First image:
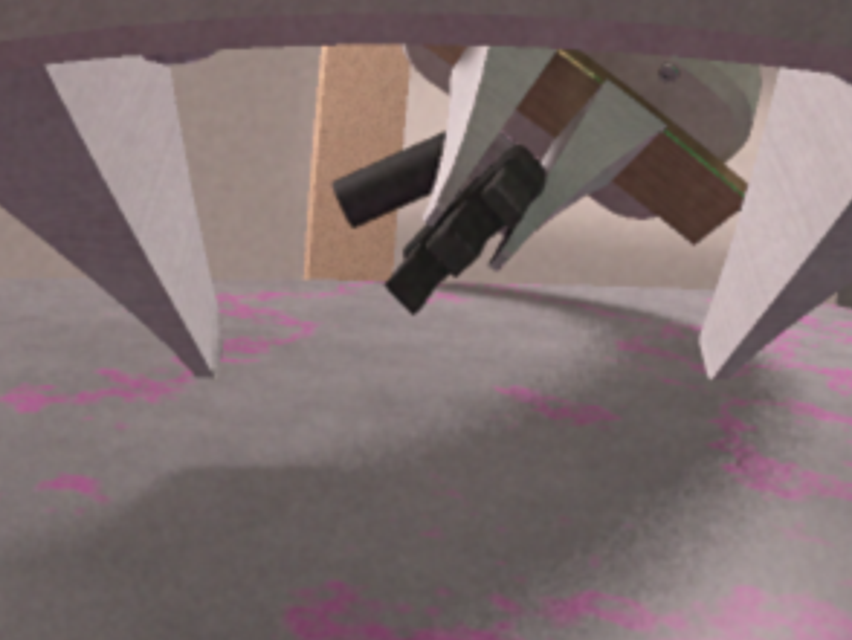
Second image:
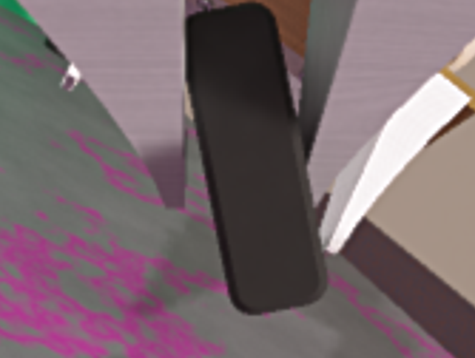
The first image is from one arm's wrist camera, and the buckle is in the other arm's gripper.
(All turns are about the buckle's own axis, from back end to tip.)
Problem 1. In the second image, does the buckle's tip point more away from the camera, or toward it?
Away
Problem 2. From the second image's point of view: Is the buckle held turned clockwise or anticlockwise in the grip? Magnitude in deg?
11.4° anticlockwise
